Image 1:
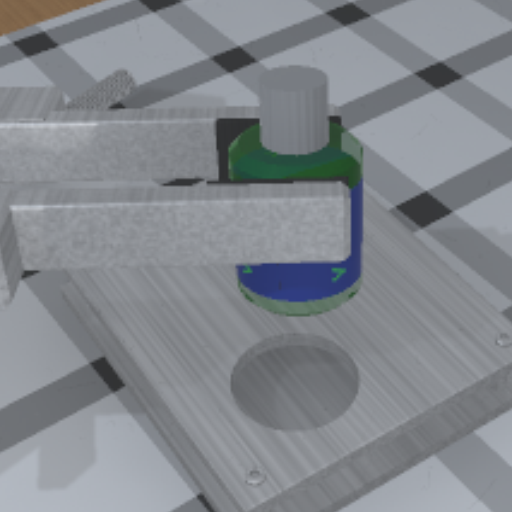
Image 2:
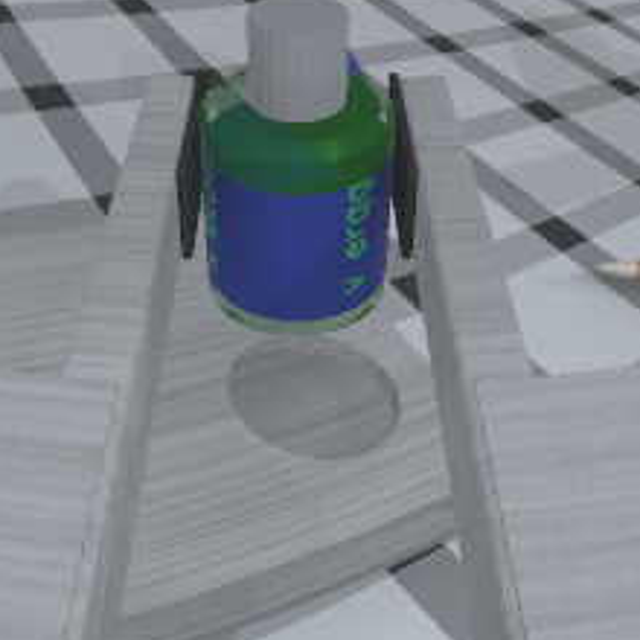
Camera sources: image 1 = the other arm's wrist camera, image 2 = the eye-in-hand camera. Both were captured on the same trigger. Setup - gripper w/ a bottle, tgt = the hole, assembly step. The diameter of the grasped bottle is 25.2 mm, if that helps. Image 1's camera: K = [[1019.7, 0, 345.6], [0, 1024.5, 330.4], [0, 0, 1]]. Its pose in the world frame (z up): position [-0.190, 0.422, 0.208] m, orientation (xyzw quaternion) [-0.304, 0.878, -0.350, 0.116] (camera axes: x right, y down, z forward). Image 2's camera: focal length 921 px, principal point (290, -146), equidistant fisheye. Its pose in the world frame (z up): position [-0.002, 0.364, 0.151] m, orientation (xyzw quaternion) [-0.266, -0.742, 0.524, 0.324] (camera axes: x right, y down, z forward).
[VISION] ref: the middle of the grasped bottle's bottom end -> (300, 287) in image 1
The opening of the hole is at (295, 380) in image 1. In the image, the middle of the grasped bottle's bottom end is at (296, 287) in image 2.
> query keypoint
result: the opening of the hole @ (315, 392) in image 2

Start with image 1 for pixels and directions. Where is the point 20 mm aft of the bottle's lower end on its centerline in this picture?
(297, 199)
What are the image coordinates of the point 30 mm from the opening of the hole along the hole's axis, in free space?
(290, 278)
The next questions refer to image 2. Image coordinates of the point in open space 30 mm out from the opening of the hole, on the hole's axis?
(361, 253)
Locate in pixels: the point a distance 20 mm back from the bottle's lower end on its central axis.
(297, 176)
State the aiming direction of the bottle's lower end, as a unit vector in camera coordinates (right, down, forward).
[0.00, 0.97, 0.25]
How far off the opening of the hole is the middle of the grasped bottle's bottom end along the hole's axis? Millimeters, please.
21 mm
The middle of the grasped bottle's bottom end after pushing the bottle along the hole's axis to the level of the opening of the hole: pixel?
(269, 379)
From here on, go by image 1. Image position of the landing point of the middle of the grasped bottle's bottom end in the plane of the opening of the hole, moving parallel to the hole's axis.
(302, 354)
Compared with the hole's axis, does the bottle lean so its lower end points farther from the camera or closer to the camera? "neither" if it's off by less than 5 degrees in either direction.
Closer
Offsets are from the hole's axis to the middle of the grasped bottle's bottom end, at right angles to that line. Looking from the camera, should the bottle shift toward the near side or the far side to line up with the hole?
Near side
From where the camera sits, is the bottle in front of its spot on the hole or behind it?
behind
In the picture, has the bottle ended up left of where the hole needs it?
No
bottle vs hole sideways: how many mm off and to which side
2 mm, right
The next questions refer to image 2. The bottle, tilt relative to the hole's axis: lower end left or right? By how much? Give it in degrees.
11 degrees right
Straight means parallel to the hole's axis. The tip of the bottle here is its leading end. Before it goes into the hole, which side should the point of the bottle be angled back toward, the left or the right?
It should be angled back toward the left.
